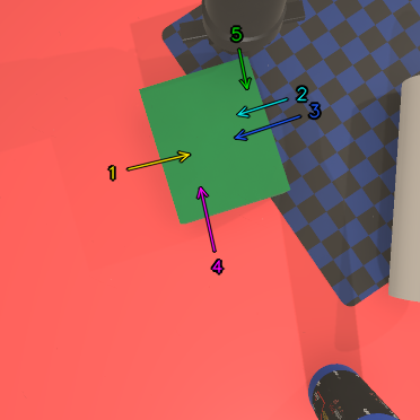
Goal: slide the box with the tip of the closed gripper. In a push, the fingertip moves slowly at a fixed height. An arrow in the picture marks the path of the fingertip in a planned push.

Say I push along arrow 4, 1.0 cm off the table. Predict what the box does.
It slides, and turns clockwise by about 5° (seen from above).
